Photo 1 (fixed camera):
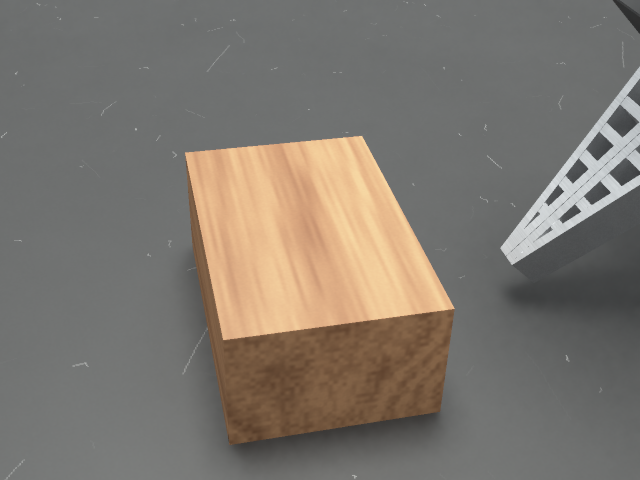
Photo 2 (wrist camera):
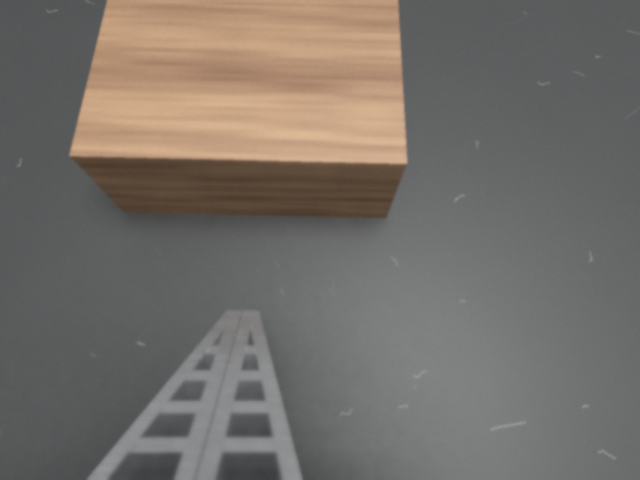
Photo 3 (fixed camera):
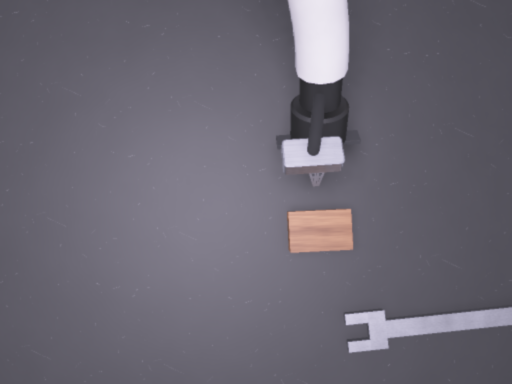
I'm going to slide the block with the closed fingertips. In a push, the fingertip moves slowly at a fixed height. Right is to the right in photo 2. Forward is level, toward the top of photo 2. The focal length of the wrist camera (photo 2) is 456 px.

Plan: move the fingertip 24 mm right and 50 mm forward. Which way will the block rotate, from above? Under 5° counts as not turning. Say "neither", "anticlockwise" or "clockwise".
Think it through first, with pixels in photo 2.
The push goes from [243, 329] to [332, 165].
In photo 2, it goes mostly up.
The center of mass is at [254, 111]. Projected to the push's height, it's at [257, 125].
The push's line passes right of the center of mass.
Pushing up, right of the center of mass, turns it counterclockwise.
Answer: anticlockwise
